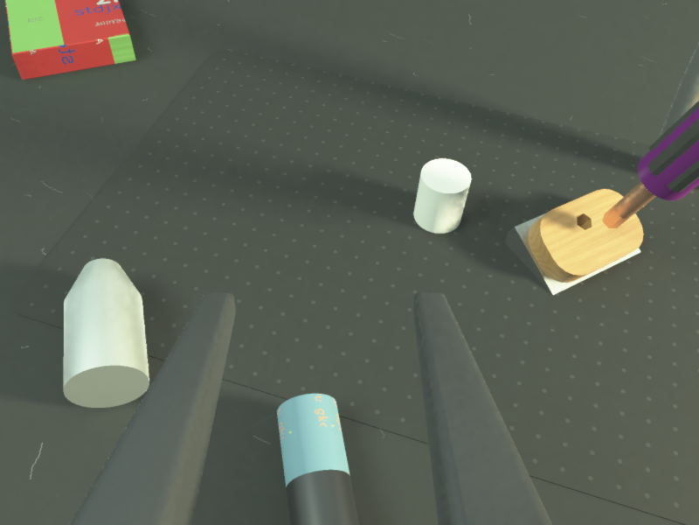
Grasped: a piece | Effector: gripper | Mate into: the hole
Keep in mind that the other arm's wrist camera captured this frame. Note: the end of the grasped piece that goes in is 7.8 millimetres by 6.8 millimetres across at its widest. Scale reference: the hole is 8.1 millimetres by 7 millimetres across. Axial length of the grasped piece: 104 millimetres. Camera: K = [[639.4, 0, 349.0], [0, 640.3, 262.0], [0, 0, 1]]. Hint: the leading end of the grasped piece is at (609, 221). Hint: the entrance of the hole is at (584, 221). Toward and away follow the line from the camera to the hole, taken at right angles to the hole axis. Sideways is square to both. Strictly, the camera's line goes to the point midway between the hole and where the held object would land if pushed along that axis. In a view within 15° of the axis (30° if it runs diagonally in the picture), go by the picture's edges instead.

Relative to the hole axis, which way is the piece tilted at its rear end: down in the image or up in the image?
Up
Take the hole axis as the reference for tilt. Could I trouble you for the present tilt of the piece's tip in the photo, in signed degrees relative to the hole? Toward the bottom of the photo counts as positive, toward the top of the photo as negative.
+5°
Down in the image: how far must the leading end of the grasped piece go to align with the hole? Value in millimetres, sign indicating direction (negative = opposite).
-5.9
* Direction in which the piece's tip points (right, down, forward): [-0.19, 0.41, 0.89]
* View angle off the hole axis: 40 degrees
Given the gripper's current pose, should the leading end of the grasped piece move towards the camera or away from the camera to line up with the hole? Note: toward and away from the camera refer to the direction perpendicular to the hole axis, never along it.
Towards
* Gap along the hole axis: 9.6 mm
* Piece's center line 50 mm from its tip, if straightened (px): (696, 166)
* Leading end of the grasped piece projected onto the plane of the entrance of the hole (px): (596, 230)
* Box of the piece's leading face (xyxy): [602, 215, 616, 228]
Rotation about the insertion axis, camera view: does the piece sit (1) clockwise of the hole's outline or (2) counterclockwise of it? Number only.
1
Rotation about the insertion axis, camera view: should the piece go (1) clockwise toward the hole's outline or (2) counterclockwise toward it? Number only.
2
